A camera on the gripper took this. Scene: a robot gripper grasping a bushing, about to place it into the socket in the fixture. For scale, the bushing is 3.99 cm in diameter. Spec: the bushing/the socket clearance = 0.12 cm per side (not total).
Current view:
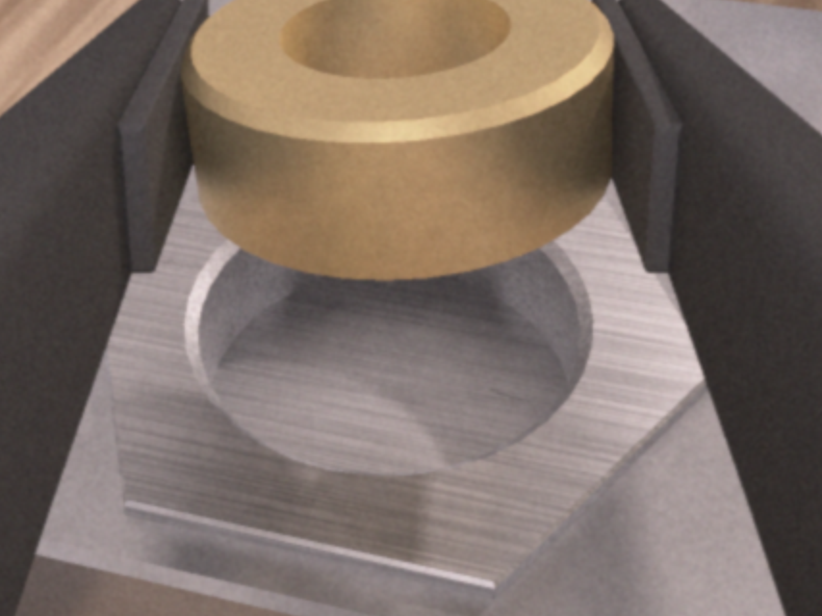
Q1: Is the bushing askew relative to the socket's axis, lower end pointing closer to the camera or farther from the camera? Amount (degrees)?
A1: closer, 9 degrees

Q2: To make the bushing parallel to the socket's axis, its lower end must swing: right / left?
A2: left

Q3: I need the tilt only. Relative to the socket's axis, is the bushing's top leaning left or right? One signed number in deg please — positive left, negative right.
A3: 4

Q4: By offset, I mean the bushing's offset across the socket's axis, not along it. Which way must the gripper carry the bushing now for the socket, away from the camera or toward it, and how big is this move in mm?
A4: Away from the camera, 4.9 mm.

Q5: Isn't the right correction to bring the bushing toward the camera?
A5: No

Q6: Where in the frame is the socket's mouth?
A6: x=389, y=309

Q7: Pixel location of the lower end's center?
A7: x=404, y=162

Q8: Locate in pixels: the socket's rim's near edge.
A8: x=388, y=464

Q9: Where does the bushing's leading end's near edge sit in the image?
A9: x=403, y=279

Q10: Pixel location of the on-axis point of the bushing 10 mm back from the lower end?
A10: x=397, y=68

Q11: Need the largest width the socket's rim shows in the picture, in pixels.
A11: 384 px

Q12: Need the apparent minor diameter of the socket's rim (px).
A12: 275 px

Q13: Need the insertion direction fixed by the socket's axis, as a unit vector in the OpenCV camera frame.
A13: [0.00, 0.83, 0.56]

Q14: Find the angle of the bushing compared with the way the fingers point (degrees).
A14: 85 degrees

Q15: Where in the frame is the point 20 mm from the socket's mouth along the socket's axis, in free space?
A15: x=388, y=167

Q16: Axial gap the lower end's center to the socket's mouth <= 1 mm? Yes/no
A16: no

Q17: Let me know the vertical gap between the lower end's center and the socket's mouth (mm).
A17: 24.5 mm

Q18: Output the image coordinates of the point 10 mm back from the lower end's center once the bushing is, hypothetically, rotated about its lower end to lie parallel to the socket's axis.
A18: x=404, y=77

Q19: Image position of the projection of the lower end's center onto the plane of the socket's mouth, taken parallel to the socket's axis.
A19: x=403, y=342
